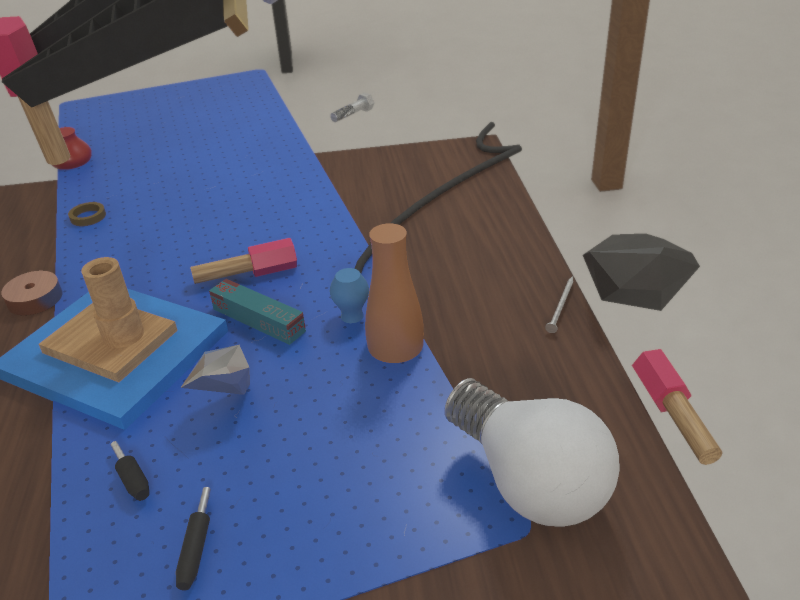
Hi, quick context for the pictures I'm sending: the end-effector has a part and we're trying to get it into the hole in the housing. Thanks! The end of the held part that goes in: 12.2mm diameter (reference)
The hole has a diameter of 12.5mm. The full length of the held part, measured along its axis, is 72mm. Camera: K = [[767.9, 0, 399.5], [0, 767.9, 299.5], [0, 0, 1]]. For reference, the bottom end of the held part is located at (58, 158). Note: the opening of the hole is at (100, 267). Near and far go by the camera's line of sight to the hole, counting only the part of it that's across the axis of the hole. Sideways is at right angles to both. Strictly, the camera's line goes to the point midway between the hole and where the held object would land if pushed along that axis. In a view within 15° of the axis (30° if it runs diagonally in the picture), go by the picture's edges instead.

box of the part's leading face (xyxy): [46, 151, 70, 164]
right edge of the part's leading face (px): (70, 154)
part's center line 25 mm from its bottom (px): (40, 116)
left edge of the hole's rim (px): (88, 270)
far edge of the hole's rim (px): (98, 261)
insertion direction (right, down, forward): [0.05, 0.79, 0.61]
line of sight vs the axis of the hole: 59°
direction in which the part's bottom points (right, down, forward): [0.04, 0.71, 0.71]
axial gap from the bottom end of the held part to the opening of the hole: 68.4 mm
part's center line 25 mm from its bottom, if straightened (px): (42, 112)
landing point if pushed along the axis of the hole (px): (96, 265)
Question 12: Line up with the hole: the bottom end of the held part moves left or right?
right
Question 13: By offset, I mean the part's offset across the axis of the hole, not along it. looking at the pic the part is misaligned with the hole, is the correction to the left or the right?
to the right
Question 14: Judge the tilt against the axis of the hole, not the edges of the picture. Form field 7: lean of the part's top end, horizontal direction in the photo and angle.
Left, 3°
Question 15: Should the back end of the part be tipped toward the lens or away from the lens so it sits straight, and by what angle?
Away from the lens, 7°
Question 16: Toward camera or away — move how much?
2.7 mm toward the camera.
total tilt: 8°
